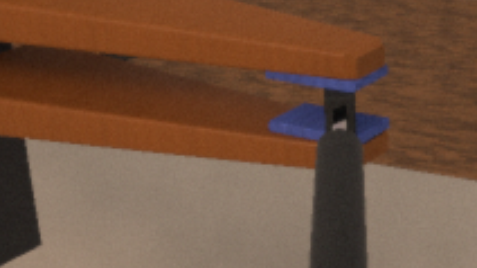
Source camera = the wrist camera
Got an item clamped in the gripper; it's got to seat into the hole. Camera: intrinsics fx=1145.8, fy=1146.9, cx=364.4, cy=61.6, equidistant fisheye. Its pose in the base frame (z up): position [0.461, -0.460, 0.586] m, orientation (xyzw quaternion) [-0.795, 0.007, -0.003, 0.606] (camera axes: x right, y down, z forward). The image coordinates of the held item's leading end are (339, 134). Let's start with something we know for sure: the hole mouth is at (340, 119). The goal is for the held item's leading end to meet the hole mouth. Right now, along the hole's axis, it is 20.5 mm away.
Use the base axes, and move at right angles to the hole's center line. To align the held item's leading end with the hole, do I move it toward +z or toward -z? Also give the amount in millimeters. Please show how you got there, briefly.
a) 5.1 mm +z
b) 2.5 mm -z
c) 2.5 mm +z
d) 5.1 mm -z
Move to the right ≈ 0.0 mm, along [1.00, 0.00, -0.02]
Move away from the viewer ≈ 5.1 mm, along [-0.02, 0.03, -1.00]
z: 0.0 × -0.02 + 5.1 × -1.0 = -5.1 mm
So: d
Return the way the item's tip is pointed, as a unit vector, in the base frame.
[0.00, 1.00, 0.03]
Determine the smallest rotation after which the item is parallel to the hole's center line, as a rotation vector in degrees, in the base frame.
[0, 0, 0]
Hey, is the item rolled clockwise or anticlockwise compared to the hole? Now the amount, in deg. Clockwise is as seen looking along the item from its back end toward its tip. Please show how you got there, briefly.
Across its tip, its midline runs from (333, 135) to (346, 134)
Matched to the hole, that would run from (333, 135) to (346, 134)
So it's rolled about 0°
So: 0°
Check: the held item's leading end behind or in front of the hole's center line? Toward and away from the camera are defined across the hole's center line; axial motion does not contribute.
In front
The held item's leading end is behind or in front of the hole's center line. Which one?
In front
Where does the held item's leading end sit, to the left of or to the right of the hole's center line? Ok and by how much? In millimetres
0.0 mm
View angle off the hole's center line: 20°
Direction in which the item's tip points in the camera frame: [-0.02, -0.30, 0.95]
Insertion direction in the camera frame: [-0.02, -0.30, 0.95]
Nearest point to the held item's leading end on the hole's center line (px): (339, 166)
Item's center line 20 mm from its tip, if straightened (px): (339, 188)
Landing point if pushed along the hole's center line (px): (340, 90)
